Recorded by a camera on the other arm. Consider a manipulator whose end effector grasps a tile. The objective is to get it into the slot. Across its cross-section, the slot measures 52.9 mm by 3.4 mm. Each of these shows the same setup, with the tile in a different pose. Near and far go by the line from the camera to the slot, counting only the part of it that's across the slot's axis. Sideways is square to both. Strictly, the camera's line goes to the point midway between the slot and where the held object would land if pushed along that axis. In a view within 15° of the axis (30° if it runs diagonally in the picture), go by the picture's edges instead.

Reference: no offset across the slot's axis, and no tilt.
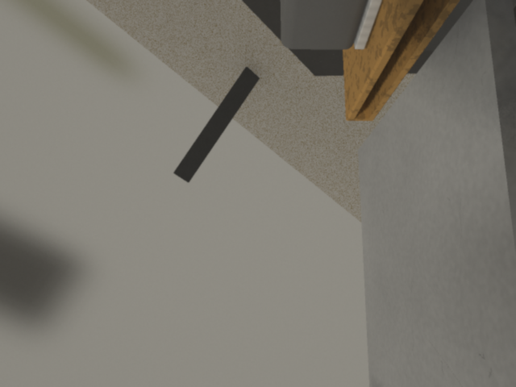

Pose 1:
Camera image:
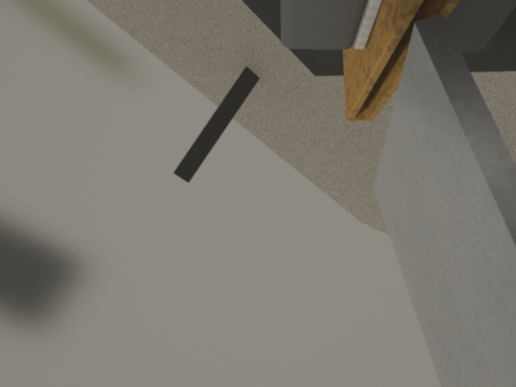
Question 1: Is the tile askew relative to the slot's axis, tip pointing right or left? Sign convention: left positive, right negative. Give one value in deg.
15.0
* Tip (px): (392, 136)
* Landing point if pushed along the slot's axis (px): (387, 55)

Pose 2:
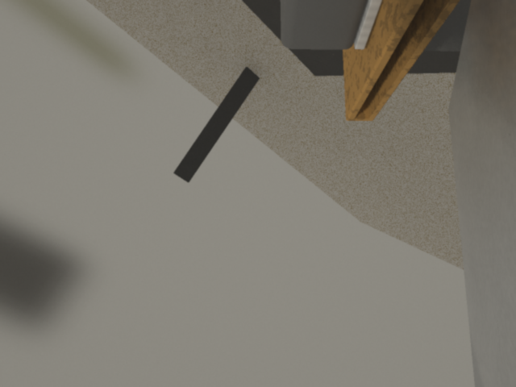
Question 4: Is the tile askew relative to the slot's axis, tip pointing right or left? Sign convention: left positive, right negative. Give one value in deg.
0.0
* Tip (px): (476, 27)

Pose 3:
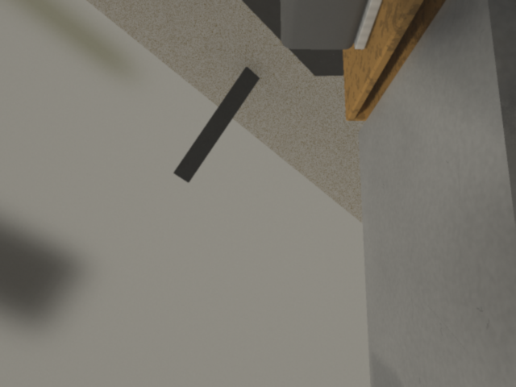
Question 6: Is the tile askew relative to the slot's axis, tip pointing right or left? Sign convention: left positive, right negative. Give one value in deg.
0.0
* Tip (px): (402, 76)
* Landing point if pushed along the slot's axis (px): (401, 58)

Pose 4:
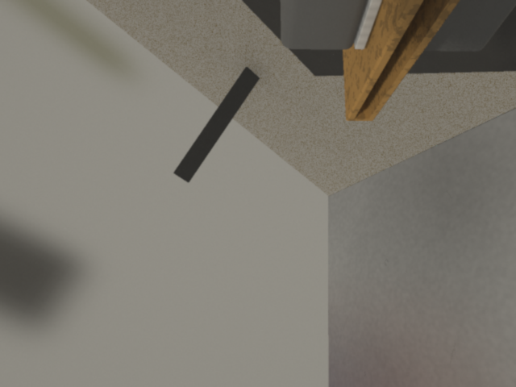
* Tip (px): (429, 152)
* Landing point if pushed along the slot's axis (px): (422, 59)

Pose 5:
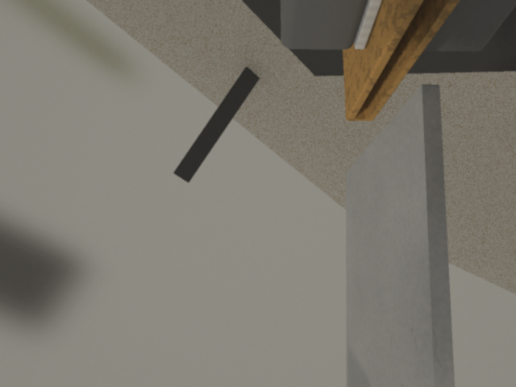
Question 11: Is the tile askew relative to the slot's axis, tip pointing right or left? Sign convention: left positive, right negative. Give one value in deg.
-2.1
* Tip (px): (377, 141)
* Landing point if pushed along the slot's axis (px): (375, 105)

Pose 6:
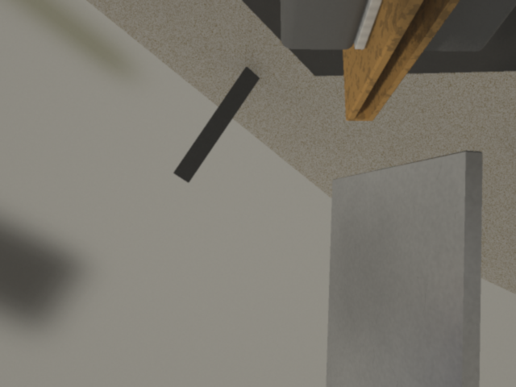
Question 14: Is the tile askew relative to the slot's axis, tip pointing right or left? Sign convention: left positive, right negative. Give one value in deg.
-4.8
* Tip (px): (382, 169)
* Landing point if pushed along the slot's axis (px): (378, 101)

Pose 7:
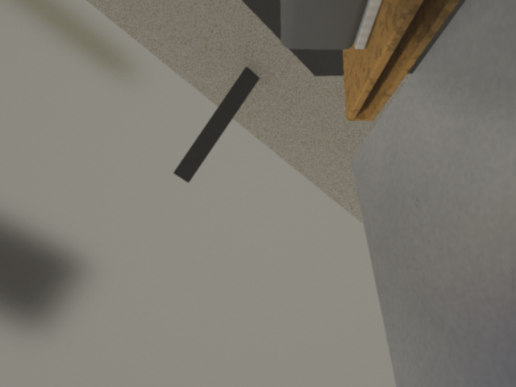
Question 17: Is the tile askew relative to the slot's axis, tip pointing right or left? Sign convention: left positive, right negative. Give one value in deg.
9.6
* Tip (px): (433, 56)
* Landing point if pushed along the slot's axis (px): (428, 7)
